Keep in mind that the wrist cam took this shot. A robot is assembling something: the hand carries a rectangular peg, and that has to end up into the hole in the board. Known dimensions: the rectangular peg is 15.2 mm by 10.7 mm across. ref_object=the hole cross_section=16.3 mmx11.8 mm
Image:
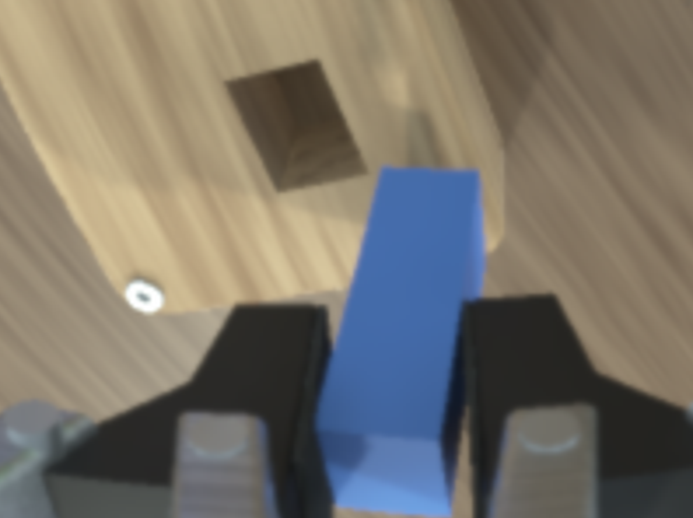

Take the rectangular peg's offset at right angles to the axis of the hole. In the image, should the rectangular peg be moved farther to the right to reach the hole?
No
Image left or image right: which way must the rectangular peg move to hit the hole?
Image left
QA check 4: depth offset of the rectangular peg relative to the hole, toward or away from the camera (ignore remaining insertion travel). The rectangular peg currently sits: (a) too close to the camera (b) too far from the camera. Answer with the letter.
b
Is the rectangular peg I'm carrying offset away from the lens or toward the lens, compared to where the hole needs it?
It's offset away from the lens.
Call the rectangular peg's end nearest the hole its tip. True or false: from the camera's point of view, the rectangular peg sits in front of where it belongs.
False
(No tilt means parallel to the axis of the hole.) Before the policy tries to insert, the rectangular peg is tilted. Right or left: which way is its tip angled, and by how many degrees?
Right, 3 degrees
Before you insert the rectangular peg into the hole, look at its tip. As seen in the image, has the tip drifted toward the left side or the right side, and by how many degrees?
The right side, 3 degrees
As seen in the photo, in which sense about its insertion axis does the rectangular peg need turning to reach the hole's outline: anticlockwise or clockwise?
anticlockwise
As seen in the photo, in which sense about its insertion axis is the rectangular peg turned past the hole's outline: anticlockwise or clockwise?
clockwise
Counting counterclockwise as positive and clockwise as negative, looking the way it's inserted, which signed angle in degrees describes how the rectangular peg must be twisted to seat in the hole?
16°
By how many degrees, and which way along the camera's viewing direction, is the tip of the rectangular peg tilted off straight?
10° toward the camera
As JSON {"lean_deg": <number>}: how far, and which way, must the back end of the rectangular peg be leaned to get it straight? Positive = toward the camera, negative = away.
{"lean_deg": 10}
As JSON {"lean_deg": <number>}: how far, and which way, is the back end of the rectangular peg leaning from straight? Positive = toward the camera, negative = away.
{"lean_deg": -10}
